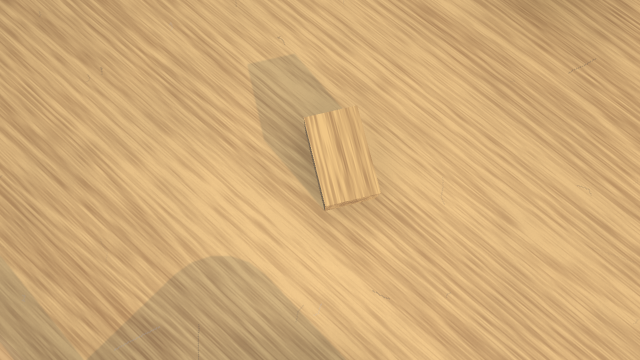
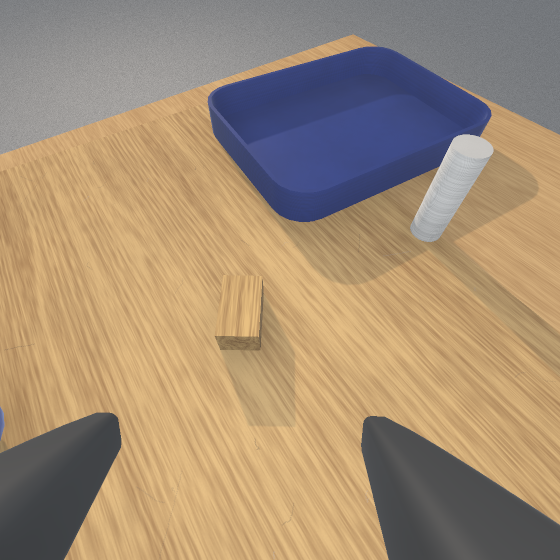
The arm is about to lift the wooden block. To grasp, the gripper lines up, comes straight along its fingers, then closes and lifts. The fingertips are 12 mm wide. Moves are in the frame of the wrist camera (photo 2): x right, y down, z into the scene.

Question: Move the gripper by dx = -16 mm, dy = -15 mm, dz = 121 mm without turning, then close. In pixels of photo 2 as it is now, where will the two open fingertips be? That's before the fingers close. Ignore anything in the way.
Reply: (188, 318) and (289, 319)

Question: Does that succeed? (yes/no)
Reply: yes
